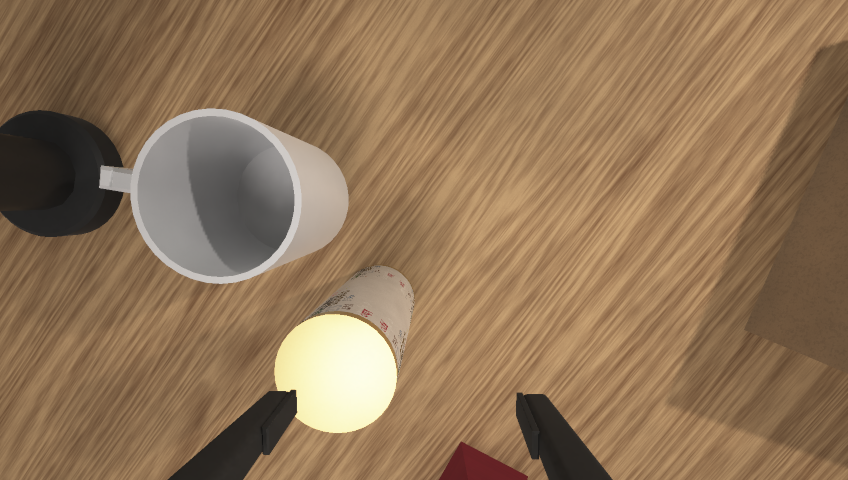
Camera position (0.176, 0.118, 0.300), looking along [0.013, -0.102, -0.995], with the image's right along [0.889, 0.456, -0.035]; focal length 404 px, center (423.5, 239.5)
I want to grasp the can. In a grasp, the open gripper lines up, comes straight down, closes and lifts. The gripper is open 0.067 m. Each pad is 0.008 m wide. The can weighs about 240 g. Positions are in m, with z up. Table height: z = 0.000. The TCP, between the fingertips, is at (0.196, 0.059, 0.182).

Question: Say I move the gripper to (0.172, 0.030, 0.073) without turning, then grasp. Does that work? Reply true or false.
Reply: true
